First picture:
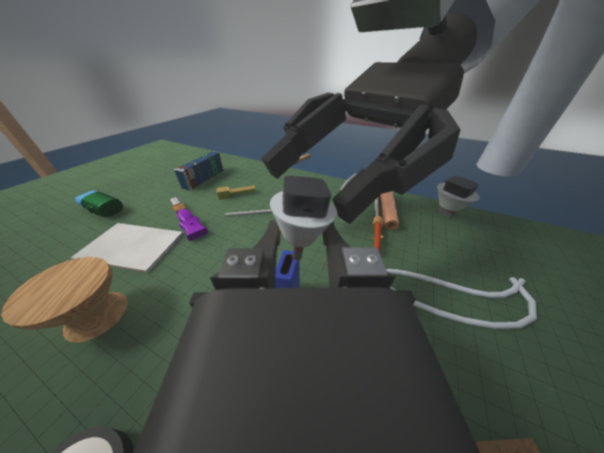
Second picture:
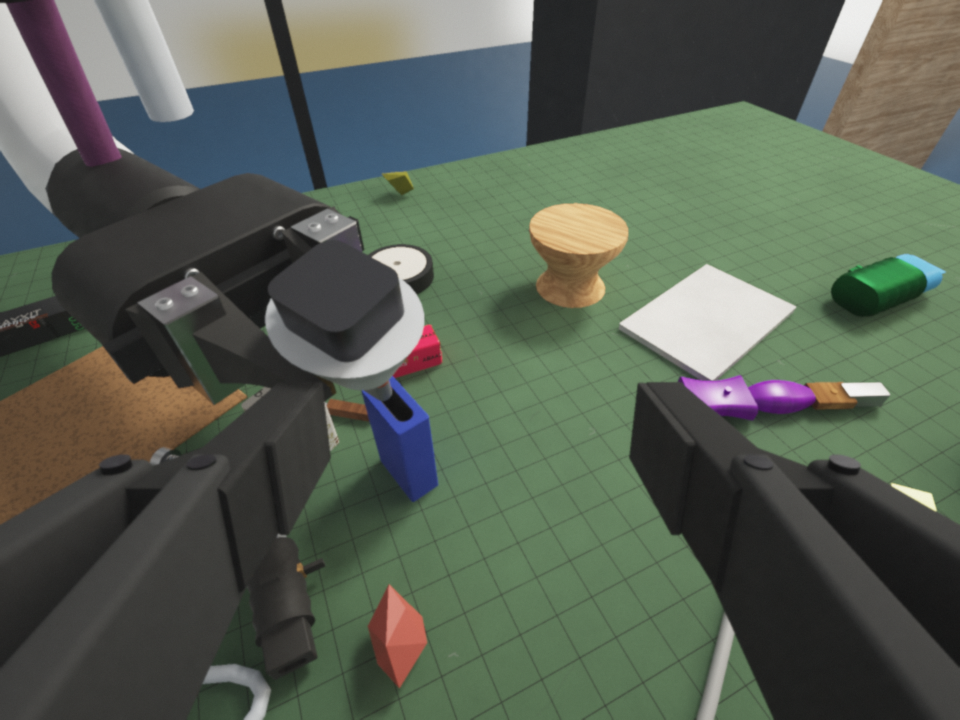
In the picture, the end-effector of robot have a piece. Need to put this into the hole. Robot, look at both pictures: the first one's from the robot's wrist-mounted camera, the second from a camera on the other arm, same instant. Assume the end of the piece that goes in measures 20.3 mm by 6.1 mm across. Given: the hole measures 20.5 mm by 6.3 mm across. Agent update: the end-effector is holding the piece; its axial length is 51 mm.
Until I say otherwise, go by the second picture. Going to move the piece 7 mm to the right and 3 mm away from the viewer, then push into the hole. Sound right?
No. Tilt the piece's tail end 2 degrees to the right and 9 degrees away from the viewer, pivoting on its tip. Turn it 17 degrees clockwise, as seen from its tail end. Then make that move, and slide it straight in.

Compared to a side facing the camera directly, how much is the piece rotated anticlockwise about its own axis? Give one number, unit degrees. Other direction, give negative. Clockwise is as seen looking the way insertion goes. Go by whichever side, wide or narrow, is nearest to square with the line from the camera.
33
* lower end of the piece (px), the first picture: [296, 251]
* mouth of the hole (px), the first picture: [287, 263]
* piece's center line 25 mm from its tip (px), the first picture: [301, 222]
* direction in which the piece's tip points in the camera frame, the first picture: [-0.13, 0.83, 0.54]
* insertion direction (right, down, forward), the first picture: [-0.01, 0.76, 0.64]
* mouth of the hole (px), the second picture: [394, 402]
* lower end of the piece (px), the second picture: [368, 384]
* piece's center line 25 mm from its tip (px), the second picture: [353, 341]
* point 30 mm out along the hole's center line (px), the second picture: [381, 346]
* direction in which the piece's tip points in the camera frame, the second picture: [0.00, 0.58, 0.81]
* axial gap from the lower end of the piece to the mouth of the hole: 16 mm
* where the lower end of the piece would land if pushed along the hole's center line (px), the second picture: [375, 412]
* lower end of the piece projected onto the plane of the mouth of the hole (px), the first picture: [296, 265]
